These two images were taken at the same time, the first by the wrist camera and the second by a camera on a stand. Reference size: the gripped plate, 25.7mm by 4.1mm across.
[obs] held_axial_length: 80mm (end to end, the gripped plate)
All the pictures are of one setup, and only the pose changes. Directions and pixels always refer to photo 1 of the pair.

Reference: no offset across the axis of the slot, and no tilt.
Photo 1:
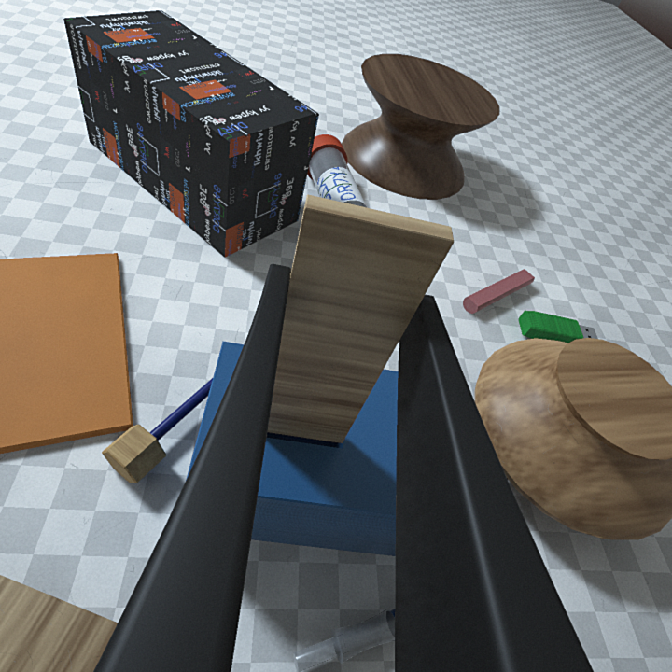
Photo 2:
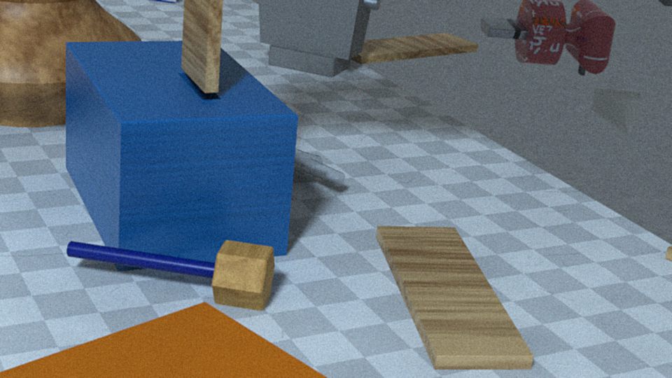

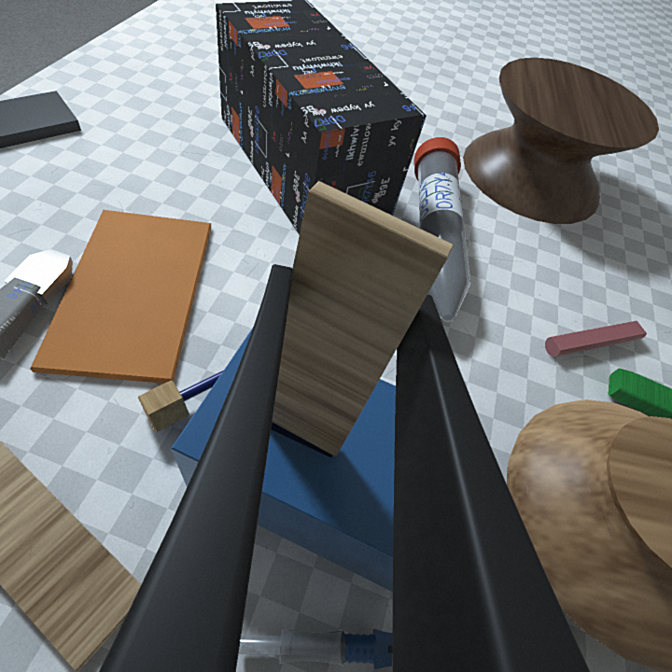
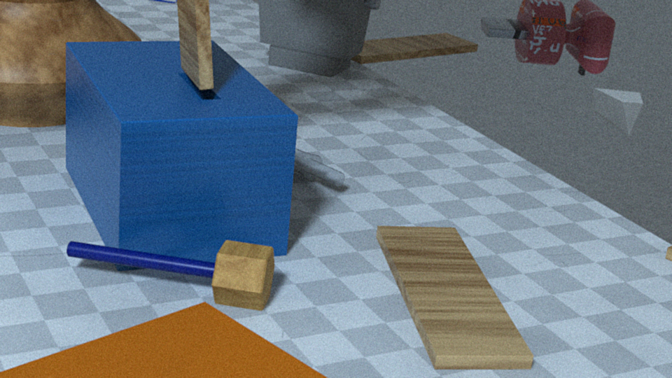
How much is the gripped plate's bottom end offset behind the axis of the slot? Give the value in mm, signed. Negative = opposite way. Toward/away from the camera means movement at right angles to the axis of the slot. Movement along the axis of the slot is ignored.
0
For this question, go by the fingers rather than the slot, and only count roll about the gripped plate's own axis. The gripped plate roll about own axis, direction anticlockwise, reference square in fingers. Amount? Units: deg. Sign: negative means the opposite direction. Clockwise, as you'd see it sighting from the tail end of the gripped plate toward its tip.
-22.1
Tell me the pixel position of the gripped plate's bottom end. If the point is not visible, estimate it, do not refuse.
(301, 431)

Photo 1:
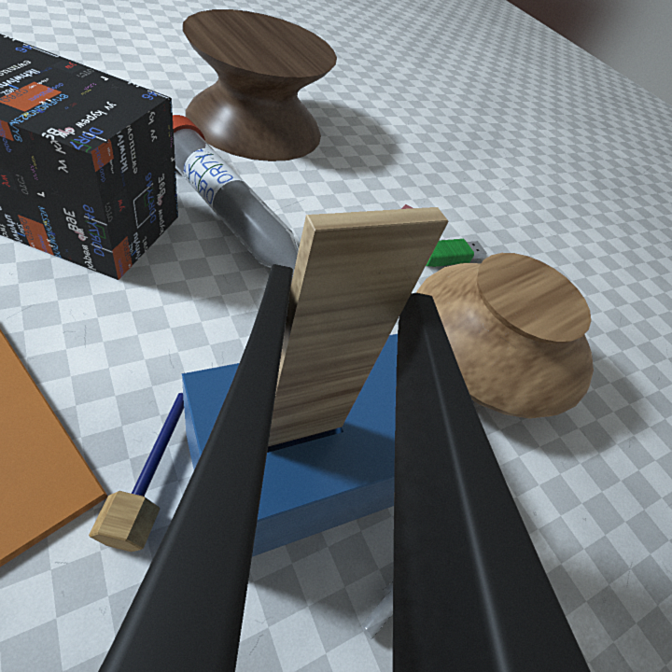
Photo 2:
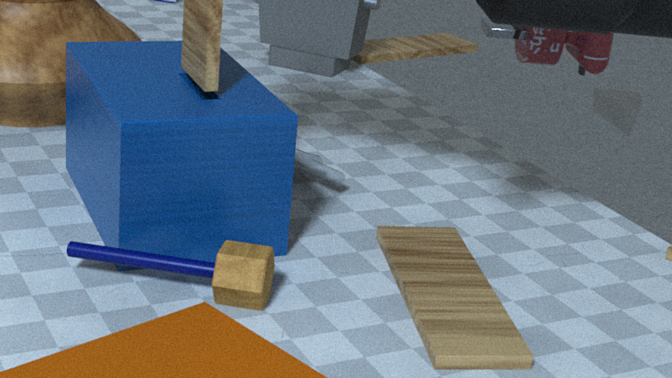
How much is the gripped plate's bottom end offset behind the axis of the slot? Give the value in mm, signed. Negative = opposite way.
0
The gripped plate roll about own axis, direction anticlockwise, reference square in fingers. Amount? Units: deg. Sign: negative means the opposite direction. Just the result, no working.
24.6
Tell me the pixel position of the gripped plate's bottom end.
(301, 431)

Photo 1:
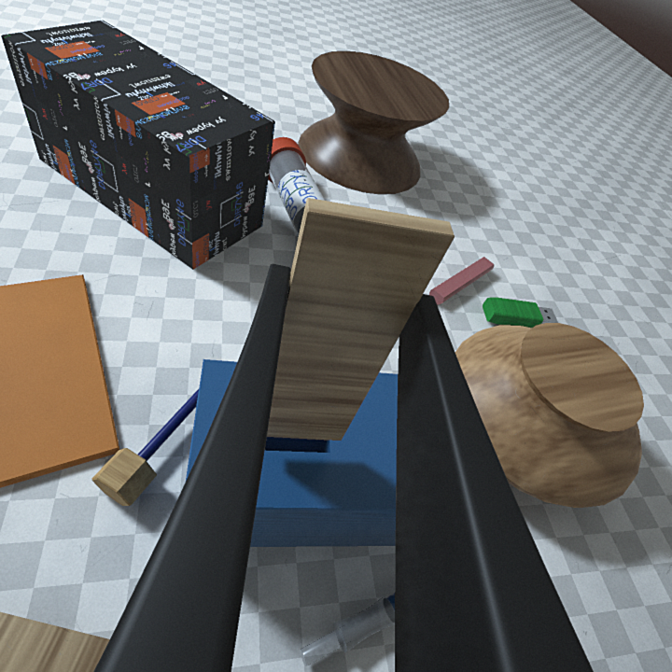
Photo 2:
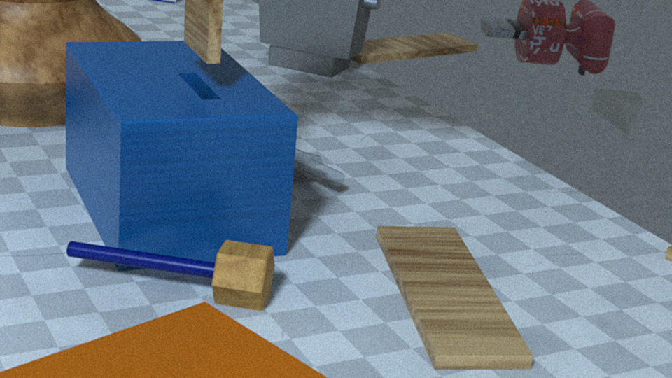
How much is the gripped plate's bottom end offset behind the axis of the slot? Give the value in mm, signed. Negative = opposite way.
0
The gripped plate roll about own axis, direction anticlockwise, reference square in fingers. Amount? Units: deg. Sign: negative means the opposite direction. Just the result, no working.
5.9
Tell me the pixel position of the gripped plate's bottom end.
(299, 432)
